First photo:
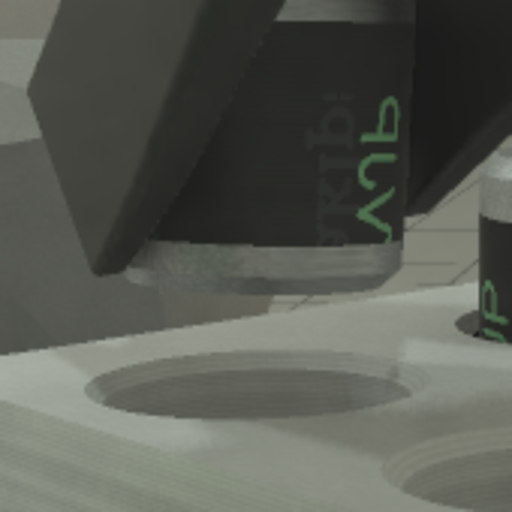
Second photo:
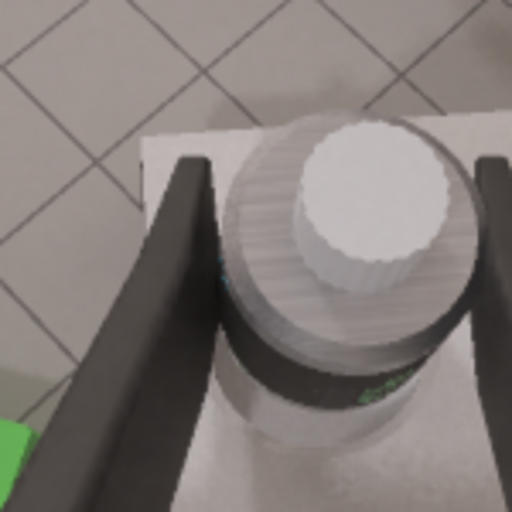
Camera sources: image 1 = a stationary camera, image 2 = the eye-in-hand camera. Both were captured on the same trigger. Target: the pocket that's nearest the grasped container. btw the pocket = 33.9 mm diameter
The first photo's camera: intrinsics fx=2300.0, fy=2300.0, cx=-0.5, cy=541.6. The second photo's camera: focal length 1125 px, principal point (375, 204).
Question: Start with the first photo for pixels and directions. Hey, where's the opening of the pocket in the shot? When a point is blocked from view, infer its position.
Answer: (255, 382)
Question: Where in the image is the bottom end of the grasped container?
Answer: (253, 280)
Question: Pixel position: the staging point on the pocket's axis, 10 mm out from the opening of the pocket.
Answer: (253, 292)
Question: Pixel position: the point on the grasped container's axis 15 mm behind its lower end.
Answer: (259, 141)
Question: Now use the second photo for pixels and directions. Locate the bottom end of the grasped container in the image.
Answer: (327, 304)
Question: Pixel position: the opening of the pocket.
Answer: (319, 332)
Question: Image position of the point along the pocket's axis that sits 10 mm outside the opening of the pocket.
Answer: (320, 317)
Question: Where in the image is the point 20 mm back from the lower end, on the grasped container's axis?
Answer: (344, 264)
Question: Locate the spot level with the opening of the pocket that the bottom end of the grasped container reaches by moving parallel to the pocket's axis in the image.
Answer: (325, 322)
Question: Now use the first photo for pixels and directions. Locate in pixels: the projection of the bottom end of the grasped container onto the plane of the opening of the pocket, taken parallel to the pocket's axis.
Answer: (256, 379)
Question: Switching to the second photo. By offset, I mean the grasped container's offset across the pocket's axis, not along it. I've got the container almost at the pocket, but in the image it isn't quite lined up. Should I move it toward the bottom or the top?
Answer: bottom
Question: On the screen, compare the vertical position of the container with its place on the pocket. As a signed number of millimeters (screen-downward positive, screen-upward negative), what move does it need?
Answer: +1.6 mm
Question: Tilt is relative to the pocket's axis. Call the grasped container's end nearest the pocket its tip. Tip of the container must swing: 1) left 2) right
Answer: 2
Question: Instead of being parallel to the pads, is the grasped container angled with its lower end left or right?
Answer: Left
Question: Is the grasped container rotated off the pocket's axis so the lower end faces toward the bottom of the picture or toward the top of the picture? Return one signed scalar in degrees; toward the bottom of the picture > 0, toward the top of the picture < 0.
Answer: 1
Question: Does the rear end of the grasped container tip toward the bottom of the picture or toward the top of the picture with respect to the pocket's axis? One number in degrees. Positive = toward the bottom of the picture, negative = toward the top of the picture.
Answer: -1
